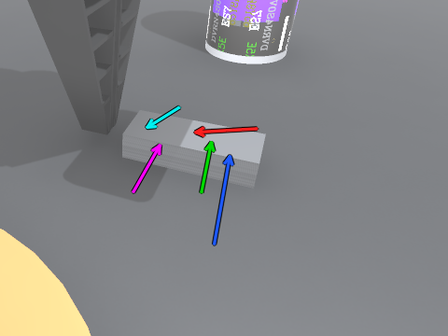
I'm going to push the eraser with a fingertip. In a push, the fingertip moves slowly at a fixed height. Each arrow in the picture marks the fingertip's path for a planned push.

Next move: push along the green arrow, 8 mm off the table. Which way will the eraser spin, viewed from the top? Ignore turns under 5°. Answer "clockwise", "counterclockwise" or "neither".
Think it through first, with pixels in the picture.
The push goes from [201, 192] to [211, 142].
In the picture, it goes mostly up.
The center of mass is at [192, 145].
The push's line passes right of the center of mass.
Pushing up, right of the center of mass, turns it counterclockwise.
Answer: counterclockwise
